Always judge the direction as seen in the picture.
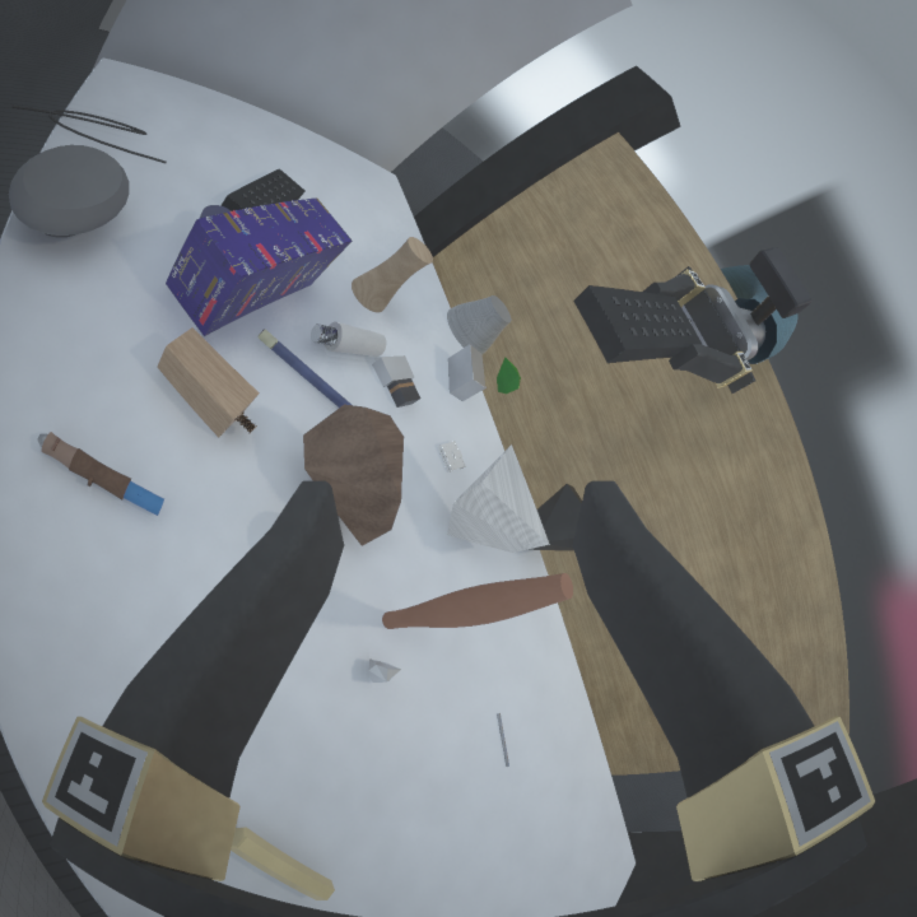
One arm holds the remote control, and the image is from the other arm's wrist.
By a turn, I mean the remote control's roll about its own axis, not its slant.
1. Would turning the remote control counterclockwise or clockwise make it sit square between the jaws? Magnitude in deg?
0°

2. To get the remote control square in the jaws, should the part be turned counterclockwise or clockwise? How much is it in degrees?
0°
